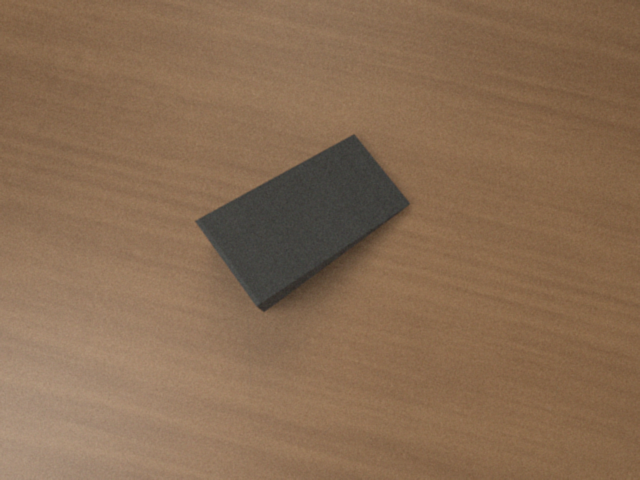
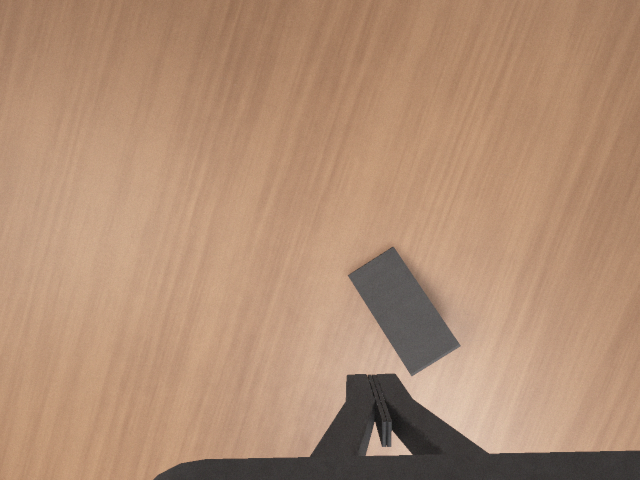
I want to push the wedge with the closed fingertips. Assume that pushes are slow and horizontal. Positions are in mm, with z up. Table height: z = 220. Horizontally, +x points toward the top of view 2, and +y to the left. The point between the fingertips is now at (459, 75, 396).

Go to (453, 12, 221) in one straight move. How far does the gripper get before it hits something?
About 165 mm
